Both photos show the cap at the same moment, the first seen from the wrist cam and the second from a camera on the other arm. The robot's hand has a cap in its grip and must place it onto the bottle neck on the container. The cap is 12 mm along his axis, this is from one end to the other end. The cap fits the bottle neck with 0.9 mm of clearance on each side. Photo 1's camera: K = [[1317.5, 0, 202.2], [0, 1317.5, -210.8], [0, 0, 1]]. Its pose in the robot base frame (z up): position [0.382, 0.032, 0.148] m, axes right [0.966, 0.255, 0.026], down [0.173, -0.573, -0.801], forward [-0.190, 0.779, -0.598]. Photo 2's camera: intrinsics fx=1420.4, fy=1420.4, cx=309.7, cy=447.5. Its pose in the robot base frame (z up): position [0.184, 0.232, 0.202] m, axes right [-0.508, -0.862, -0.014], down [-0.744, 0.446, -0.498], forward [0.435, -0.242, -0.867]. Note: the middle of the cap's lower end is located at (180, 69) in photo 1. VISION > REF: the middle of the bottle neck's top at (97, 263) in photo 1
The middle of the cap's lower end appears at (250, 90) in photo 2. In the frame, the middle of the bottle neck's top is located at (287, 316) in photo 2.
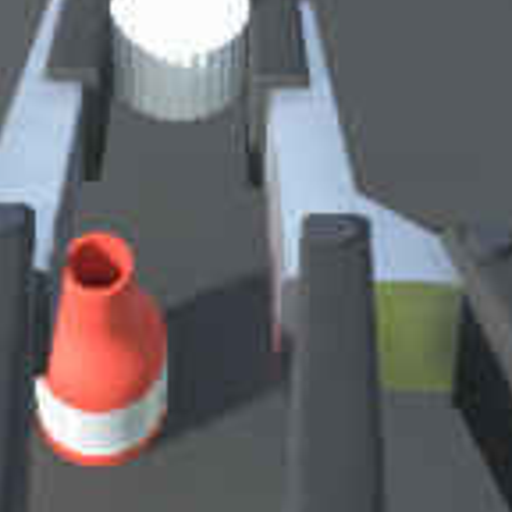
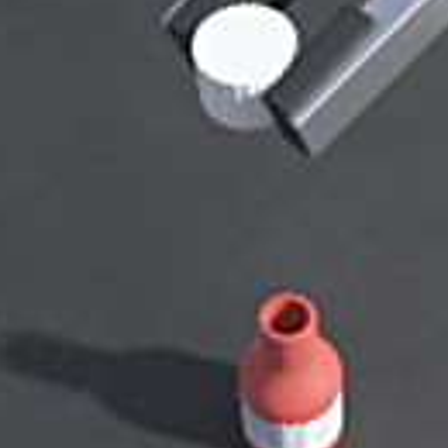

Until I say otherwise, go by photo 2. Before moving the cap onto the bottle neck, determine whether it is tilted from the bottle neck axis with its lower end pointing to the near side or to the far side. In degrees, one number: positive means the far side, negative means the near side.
3

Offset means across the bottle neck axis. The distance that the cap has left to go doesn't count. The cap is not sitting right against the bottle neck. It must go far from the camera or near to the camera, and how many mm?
Near to the camera, by 13 mm.

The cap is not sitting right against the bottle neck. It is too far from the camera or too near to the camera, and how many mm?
Too far from the camera, by 13 mm.

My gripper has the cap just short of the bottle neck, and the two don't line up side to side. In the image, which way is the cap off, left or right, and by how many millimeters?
Left, 5 mm

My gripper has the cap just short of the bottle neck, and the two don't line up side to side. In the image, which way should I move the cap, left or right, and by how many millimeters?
Right, 5 mm
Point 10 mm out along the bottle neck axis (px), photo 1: (96, 227)
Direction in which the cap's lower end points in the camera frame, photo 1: [-0.01, 0.83, 0.56]
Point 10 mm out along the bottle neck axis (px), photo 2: (285, 288)
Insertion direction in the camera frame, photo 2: [0.01, 0.50, 0.87]
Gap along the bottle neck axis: 54 mm
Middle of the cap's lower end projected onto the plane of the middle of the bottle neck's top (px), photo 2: (262, 268)
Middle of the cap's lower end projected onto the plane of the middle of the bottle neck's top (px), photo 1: (174, 293)

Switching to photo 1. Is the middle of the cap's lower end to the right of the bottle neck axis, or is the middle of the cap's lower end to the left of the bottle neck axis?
Right
